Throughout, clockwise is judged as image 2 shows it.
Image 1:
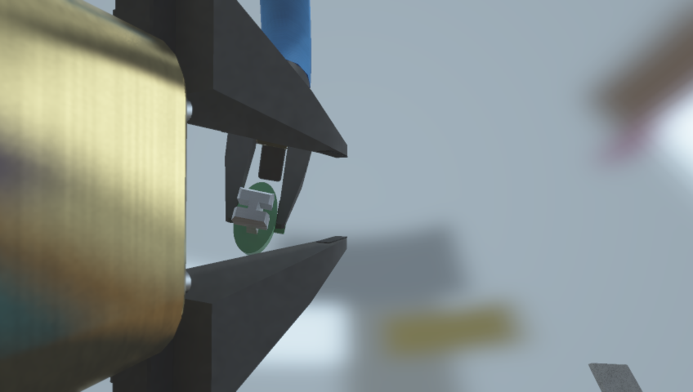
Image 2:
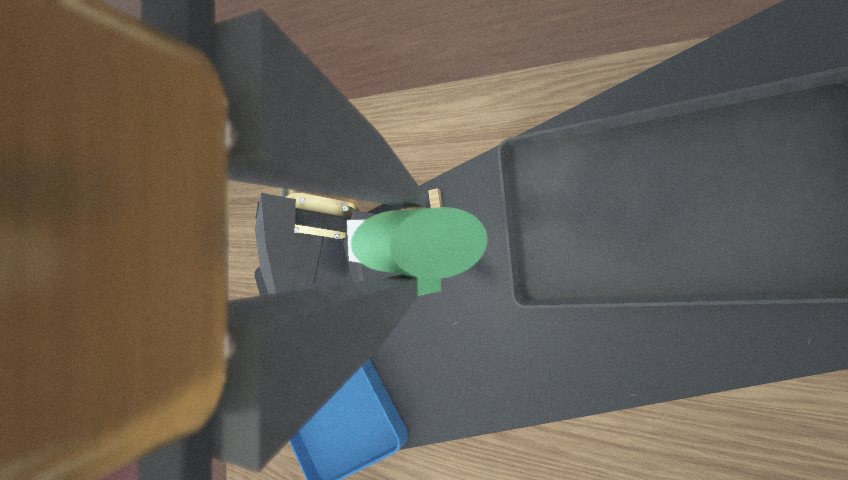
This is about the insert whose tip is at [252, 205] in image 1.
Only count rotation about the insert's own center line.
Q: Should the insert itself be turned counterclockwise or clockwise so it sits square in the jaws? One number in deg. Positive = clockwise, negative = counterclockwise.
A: +4
